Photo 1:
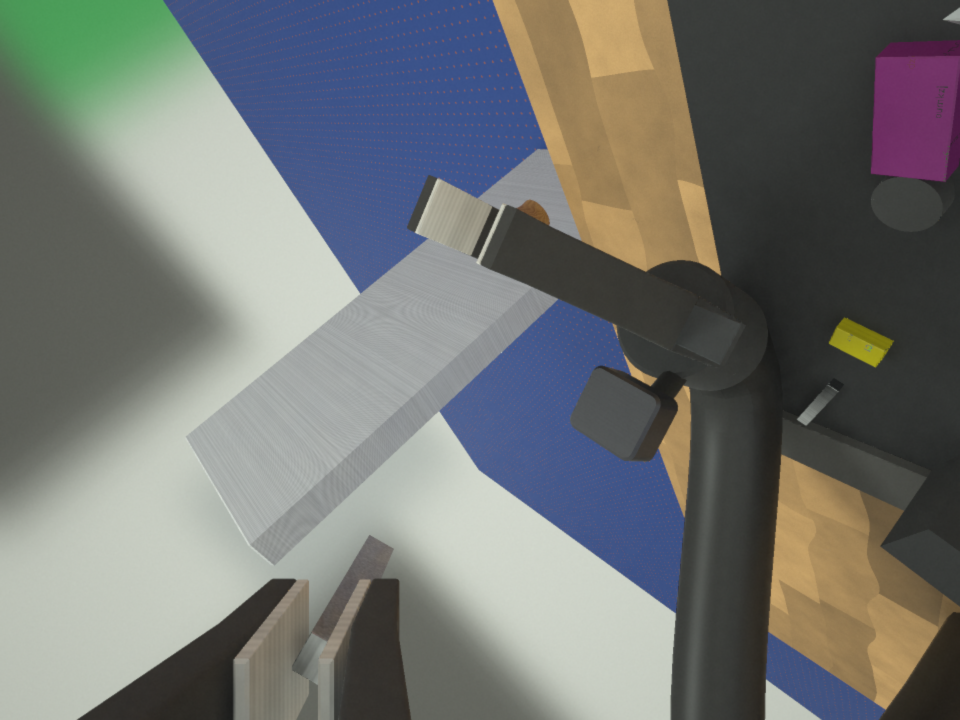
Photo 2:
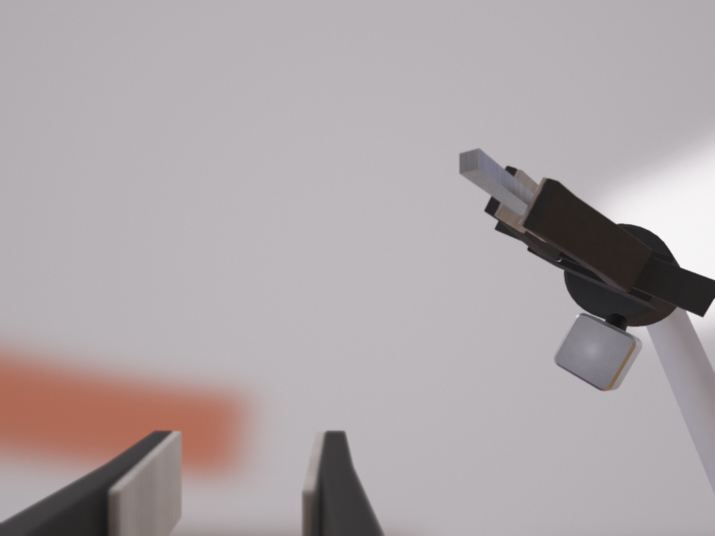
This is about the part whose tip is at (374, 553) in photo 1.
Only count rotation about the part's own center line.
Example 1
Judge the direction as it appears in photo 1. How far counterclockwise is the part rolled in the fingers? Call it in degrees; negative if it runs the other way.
-30
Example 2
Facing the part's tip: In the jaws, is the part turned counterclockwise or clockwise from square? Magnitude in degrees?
Counterclockwise, 30 degrees
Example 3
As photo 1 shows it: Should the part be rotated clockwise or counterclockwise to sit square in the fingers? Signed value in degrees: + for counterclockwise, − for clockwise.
30
